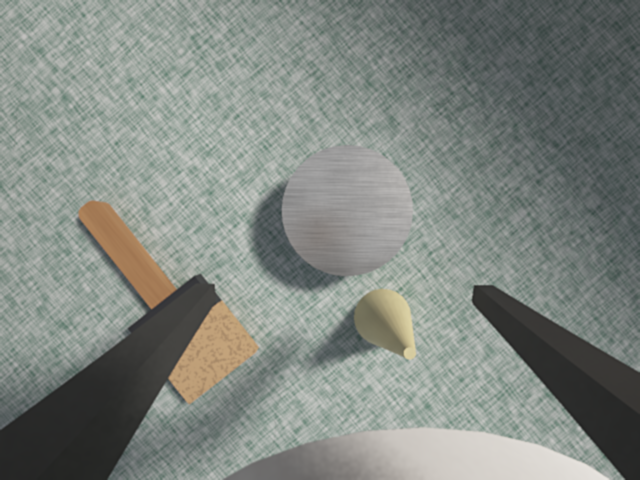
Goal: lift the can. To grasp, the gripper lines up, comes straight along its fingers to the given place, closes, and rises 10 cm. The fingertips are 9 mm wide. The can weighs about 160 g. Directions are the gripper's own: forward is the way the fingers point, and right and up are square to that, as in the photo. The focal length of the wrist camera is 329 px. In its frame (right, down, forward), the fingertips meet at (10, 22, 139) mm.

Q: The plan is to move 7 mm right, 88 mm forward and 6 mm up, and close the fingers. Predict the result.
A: It's held firmly, and lifts cleanly.
